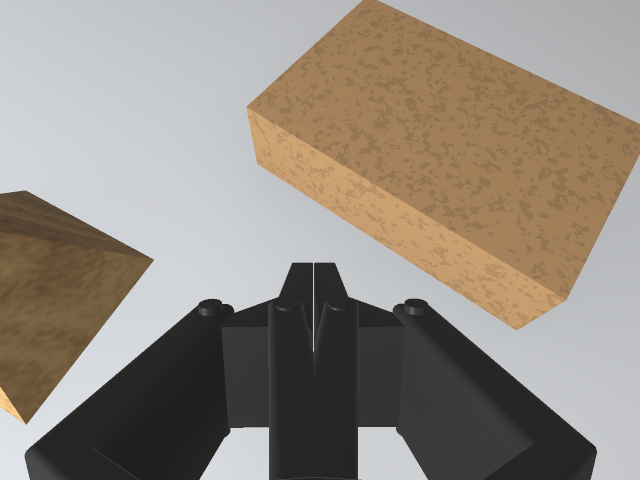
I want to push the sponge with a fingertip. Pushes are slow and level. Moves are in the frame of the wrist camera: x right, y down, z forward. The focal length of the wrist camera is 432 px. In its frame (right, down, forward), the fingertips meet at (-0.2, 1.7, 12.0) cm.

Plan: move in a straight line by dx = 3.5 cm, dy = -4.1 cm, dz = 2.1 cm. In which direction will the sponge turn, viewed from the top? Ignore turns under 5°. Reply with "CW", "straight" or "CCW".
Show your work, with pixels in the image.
The push goes from (313, 301) to (422, 165).
In the image, it goes mostly up.
The center of mass is at (435, 148).
The push's line passes through the center of mass.
Pushing up, through the center of mass, slides it with almost no turn.
Answer: straight
